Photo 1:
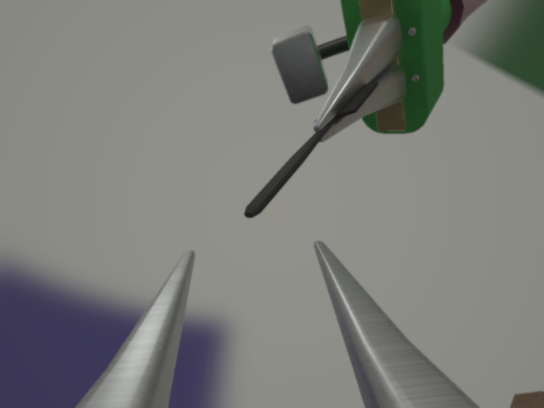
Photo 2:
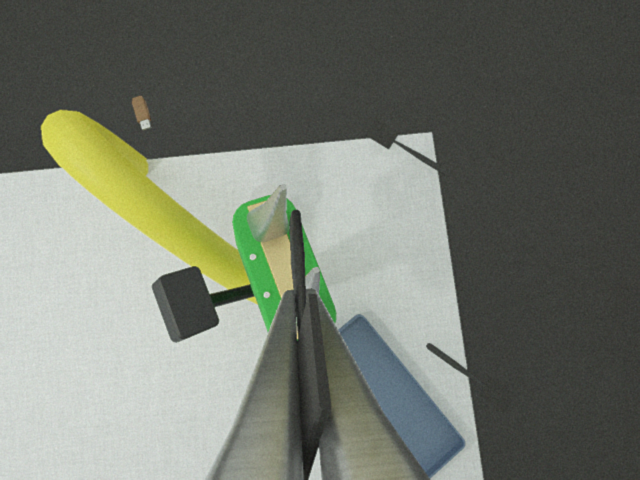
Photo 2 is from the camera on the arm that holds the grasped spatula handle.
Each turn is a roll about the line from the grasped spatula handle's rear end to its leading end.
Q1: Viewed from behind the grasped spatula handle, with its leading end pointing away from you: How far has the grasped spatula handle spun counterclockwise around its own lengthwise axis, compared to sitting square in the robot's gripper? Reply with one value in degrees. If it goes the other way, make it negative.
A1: -14

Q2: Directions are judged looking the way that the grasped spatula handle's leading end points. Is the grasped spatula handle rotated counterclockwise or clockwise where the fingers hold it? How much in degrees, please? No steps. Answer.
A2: clockwise, 14 degrees

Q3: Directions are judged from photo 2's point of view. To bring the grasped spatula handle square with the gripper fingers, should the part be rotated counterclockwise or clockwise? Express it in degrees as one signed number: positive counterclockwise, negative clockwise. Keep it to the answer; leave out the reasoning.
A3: +14
